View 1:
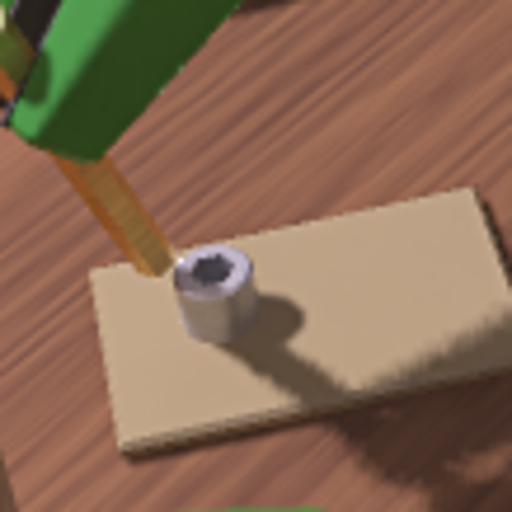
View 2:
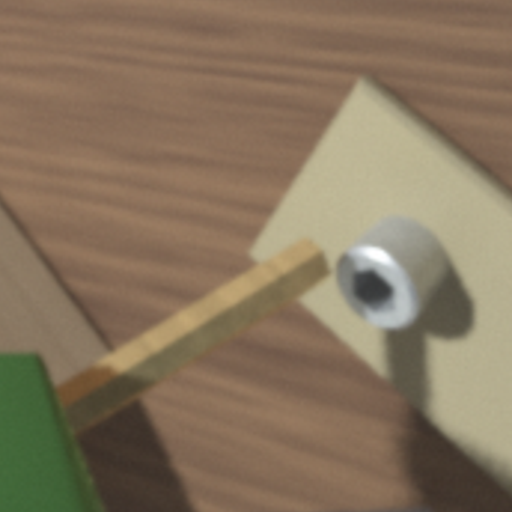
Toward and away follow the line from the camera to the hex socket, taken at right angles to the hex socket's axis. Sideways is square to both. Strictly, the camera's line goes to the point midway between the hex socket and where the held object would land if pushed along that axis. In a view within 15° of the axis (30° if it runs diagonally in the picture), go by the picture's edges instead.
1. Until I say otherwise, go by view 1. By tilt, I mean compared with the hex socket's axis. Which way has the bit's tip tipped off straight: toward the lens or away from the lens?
Away from the lens, by 18°.
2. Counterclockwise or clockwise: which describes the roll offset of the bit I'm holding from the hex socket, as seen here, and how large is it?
Counterclockwise, 24°.
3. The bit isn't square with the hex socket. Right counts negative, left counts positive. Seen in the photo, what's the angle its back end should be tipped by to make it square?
-13°
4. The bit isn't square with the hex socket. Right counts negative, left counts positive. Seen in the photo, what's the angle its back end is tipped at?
13°
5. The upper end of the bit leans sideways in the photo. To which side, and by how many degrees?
Left, 13°
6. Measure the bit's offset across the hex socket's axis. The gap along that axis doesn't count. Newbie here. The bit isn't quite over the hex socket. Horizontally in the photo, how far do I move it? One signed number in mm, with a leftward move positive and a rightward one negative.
-5 mm
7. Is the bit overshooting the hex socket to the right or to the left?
left
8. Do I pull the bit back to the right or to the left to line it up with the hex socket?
right
